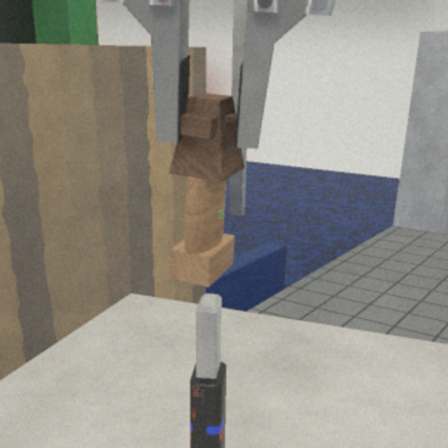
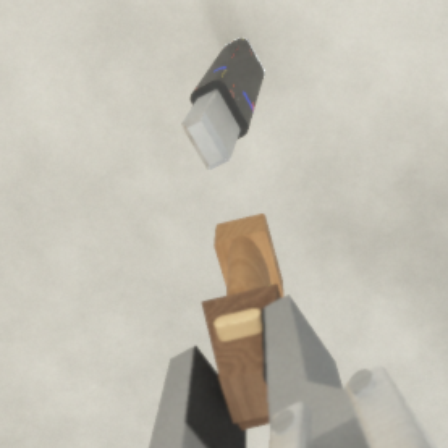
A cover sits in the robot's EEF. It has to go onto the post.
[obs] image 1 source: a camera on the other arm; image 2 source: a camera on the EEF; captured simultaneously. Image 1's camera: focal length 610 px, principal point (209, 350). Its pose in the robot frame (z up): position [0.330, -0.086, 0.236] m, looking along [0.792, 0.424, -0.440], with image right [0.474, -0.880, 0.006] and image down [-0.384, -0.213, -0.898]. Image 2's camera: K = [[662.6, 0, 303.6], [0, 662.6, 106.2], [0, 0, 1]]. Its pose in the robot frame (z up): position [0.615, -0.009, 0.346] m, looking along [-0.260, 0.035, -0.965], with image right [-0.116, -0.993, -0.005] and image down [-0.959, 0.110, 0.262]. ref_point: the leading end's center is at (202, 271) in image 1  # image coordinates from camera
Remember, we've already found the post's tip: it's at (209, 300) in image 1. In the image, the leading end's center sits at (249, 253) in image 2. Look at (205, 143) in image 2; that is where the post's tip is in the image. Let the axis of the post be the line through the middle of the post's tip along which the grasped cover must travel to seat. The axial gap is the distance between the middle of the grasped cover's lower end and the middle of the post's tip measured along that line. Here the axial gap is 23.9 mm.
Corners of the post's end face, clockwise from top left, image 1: (203, 293), (219, 293), (214, 307), (198, 306)
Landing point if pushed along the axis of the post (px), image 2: (255, 220)
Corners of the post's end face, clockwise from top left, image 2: (183, 126), (202, 117), (226, 159), (208, 168)
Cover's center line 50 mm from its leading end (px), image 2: (250, 362)
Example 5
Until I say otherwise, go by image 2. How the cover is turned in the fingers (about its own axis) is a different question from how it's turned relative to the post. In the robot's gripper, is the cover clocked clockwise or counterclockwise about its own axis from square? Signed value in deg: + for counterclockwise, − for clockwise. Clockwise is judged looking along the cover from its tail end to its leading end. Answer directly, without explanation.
-17
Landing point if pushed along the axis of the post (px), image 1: (202, 329)
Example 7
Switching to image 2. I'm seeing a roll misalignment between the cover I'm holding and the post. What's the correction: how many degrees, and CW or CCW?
15° CCW
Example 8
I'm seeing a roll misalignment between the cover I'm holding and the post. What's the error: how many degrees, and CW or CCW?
15° CW
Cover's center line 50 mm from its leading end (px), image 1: (209, 132)
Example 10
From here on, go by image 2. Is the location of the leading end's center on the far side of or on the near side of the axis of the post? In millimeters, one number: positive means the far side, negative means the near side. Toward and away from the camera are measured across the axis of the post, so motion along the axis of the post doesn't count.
21.5
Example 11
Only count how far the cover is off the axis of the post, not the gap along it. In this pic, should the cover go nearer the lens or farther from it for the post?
Nearer
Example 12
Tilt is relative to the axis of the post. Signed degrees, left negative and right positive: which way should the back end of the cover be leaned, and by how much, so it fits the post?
-5°
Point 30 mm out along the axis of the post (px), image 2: (189, 176)
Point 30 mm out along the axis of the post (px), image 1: (209, 232)
